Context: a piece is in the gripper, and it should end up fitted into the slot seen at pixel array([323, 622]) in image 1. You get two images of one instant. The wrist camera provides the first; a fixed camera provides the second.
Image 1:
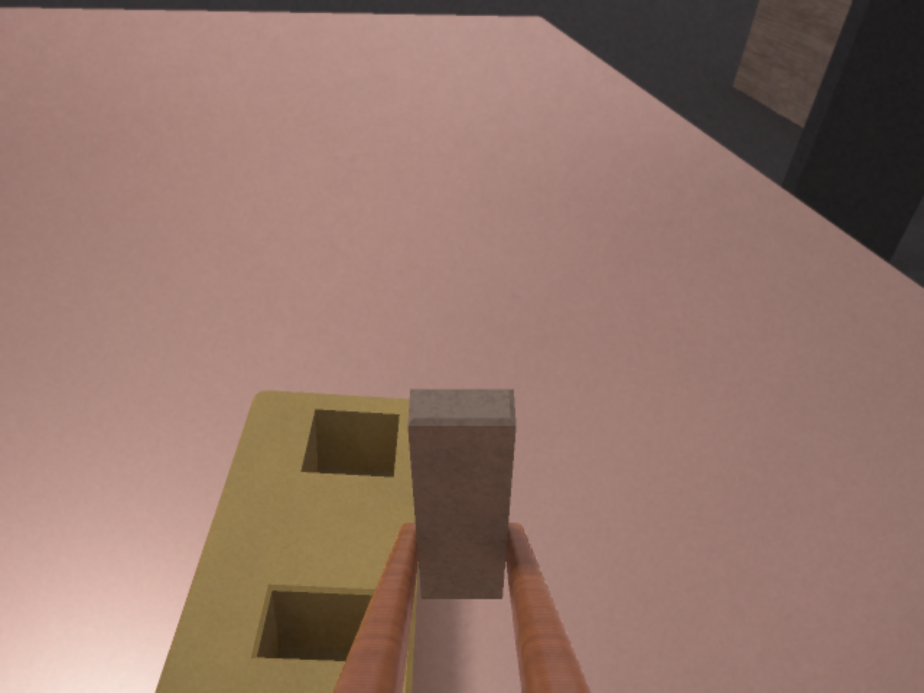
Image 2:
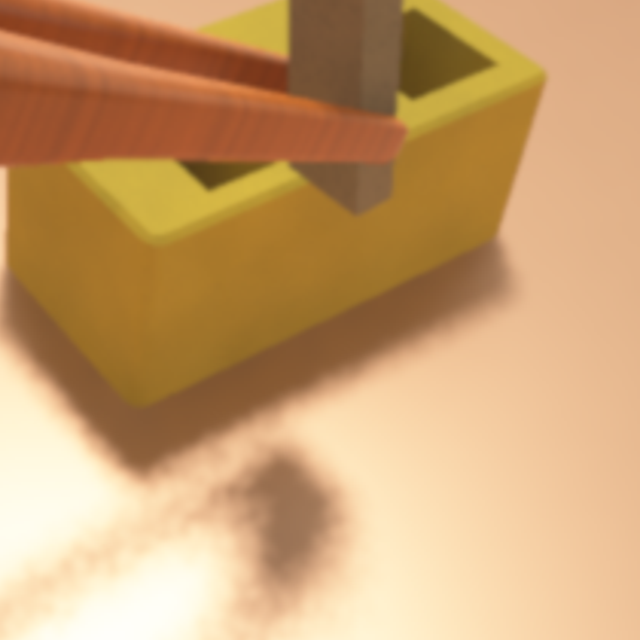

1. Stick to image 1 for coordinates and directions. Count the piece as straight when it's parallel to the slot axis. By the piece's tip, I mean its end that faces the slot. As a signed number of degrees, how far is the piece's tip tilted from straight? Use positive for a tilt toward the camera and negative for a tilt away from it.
-6°
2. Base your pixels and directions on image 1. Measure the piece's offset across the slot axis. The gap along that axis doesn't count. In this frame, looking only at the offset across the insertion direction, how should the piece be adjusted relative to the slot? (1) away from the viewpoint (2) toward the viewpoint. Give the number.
2
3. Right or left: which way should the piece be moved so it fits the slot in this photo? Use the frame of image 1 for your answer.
left
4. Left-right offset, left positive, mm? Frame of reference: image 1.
-26.4 mm
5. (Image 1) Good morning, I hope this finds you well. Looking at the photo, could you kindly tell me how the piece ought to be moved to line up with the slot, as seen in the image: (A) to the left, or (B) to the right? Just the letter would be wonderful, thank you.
A
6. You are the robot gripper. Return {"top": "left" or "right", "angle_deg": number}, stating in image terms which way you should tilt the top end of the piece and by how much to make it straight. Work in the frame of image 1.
{"top": "right", "angle_deg": 5}
